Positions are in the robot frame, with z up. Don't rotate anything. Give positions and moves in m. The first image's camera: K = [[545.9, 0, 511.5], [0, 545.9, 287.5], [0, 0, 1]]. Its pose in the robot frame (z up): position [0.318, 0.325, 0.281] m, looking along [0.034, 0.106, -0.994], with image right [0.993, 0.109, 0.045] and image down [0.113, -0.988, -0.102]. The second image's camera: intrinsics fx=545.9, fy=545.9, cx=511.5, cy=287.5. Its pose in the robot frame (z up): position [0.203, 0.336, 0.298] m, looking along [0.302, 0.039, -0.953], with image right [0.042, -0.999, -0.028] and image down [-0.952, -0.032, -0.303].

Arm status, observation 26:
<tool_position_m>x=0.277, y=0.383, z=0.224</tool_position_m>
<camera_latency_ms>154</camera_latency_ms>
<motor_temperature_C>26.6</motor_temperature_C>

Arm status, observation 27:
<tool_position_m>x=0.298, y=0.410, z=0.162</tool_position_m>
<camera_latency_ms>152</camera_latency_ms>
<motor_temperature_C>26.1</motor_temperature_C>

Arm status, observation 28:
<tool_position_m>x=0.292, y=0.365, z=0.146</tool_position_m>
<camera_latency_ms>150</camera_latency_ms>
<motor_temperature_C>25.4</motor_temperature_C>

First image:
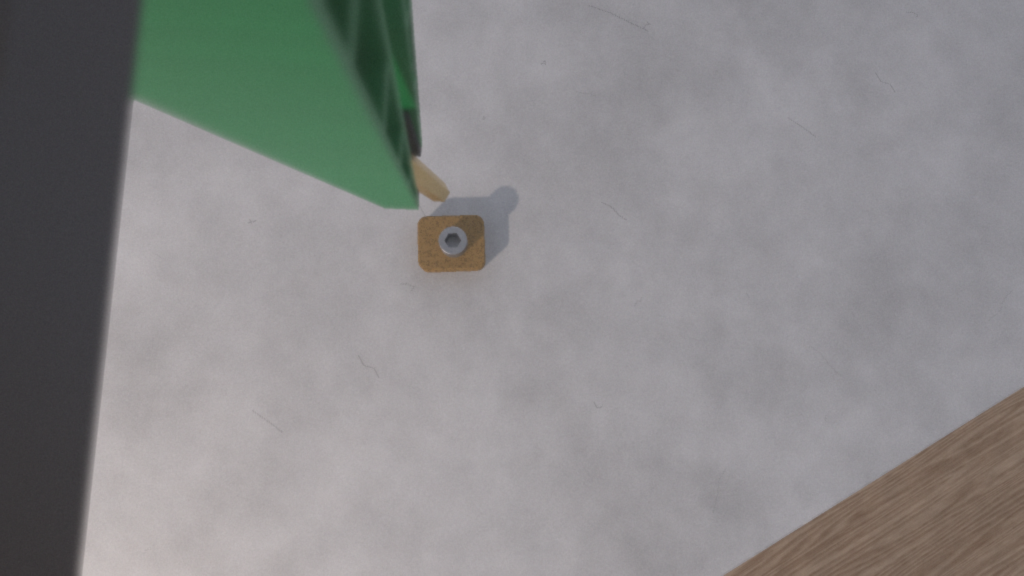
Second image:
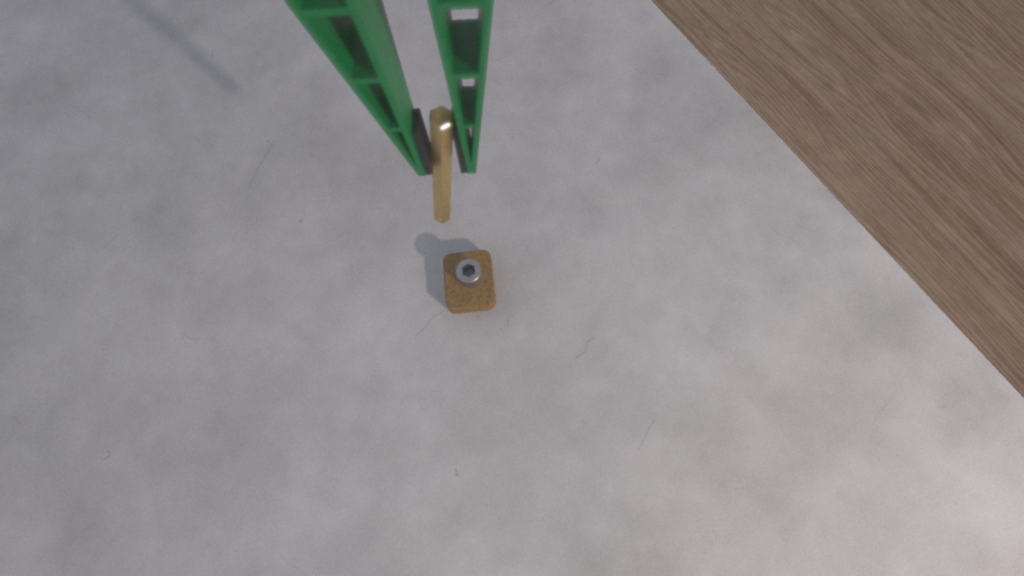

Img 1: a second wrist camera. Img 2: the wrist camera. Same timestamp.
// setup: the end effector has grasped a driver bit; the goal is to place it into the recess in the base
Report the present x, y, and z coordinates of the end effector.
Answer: x=0.292, y=0.365, z=0.146
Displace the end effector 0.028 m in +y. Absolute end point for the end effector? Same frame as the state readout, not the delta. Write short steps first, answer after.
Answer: Now at x=0.292, y=0.365, z=0.146
Move by x=0.000, y=0.028, z=0.000
x: 0.292 + 0.000 = 0.292
y: 0.365 + 0.028 = 0.393
z: 0.146 + 0.000 = 0.146
=> x=0.292, y=0.393, z=0.146
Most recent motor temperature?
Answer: 25.4 C
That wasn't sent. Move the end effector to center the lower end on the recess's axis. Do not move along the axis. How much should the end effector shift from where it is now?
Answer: x=0.001, y=-0.004, z=0.000
